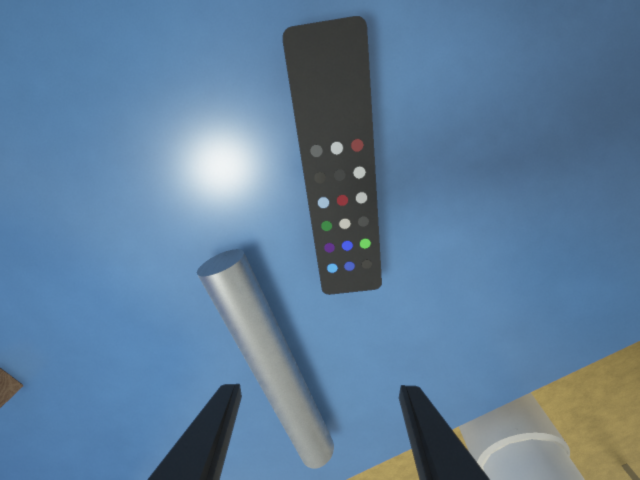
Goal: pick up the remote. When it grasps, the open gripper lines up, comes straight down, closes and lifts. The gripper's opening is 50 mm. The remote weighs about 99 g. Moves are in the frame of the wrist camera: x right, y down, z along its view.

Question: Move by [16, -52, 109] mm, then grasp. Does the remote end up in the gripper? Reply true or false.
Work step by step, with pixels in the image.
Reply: Open fingertips: [307, 232] and [381, 233]
Their height above the table: 14 mm
Way in: clear.
The fingers overlap it by 3 mm from their tips.
Width at the pads: 44 mm
Once gripped, the pads press on it about 5° from head-on.
Weight: about 99 g
Center of mass: [339, 178], 36 mm horizontally from the middle of where it's gripped
The pads can hold that.
Answer: true

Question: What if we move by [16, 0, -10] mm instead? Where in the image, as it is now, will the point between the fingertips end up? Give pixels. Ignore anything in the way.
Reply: [374, 406]

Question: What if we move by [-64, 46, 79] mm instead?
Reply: [207, 403]

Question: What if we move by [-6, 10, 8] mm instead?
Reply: [301, 408]

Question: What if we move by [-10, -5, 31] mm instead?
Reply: [296, 341]

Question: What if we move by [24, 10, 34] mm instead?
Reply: [375, 375]

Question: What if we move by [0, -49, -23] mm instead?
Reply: [320, 232]

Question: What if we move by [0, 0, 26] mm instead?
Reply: [320, 358]
